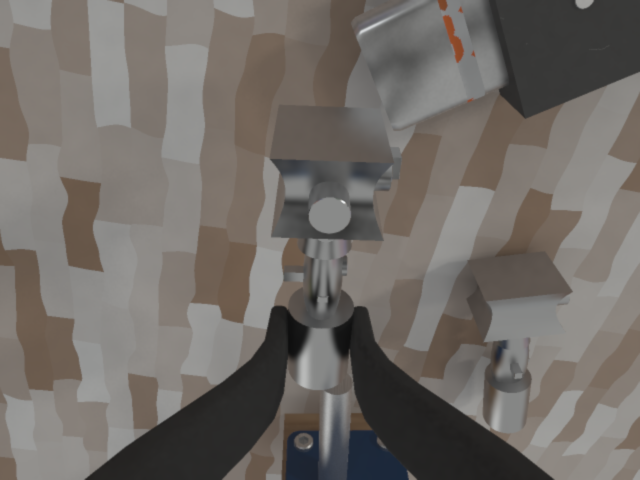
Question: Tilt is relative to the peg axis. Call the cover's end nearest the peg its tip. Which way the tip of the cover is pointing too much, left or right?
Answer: It points too much to the left.
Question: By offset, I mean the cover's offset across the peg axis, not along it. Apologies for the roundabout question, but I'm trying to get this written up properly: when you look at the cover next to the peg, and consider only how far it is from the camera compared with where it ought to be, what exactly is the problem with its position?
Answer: It's too close to the camera
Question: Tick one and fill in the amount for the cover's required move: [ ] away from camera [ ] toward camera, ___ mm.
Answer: Away from camera, 2.4 mm
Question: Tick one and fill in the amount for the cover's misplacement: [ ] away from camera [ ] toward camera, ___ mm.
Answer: Toward camera, 2.4 mm
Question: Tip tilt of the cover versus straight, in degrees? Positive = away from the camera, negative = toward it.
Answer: +3°
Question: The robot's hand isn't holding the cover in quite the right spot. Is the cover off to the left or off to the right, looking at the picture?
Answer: It's off to the left.
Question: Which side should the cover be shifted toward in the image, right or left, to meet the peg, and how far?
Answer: Right, 4.8 mm
